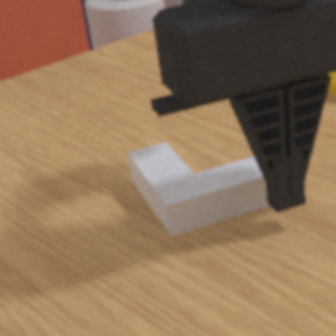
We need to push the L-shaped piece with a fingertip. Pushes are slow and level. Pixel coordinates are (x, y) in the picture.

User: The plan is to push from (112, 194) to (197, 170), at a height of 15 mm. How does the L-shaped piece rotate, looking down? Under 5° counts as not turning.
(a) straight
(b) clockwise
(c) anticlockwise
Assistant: b
